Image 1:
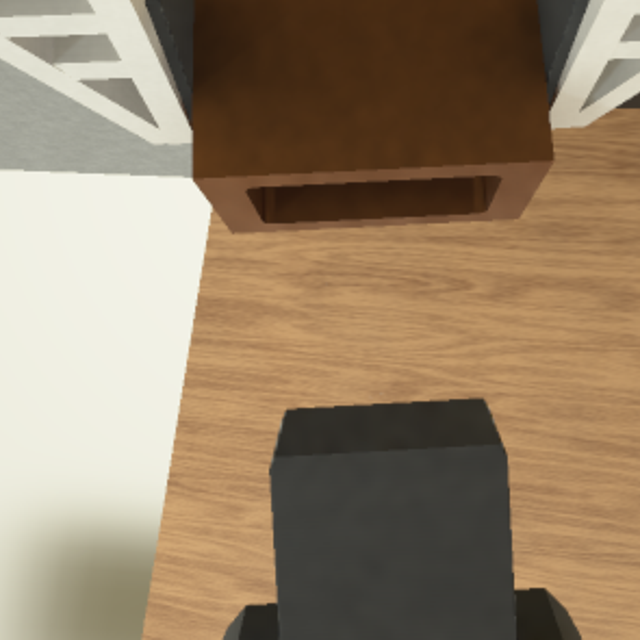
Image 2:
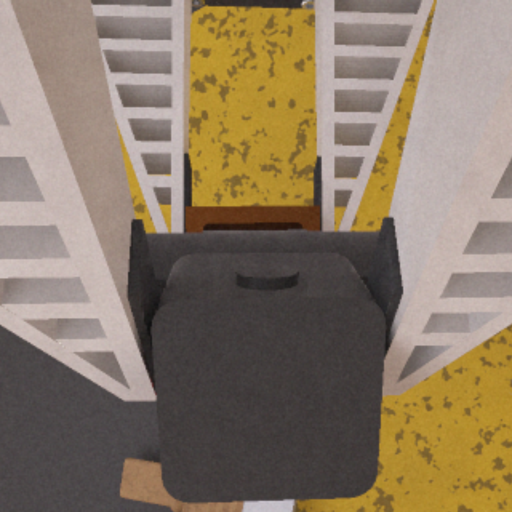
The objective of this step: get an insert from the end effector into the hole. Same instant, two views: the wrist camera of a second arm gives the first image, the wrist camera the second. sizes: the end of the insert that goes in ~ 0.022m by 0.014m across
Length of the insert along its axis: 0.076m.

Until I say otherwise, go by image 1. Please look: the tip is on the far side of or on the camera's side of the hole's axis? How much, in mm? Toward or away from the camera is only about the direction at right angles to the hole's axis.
Far side, 4 mm
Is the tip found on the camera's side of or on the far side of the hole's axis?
Far side
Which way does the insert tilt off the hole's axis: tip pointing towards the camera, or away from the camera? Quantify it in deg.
Towards, 20°
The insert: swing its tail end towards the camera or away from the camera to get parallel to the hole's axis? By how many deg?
Towards, 20°
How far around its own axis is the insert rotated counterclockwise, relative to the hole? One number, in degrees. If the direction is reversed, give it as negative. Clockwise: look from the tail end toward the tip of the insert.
0
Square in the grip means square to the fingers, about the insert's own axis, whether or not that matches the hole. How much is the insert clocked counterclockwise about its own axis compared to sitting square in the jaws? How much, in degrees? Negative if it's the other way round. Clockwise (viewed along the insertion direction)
0
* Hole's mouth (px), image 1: (374, 201)
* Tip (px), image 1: (386, 425)
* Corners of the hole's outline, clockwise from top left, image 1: (243, 187), (504, 174), (486, 213), (263, 224)
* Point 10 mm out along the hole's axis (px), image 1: (379, 300)
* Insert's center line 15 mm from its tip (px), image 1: (394, 574)
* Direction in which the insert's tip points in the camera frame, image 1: [-0.05, -1.00, -0.04]
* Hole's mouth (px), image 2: (253, 256)
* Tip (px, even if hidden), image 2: (255, 262)
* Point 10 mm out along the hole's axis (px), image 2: (254, 250)
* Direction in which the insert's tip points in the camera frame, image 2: [-0.06, -0.38, 0.92]
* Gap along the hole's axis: 22 mm
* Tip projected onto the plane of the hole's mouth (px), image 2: (254, 274)
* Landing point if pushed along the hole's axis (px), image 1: (375, 211)
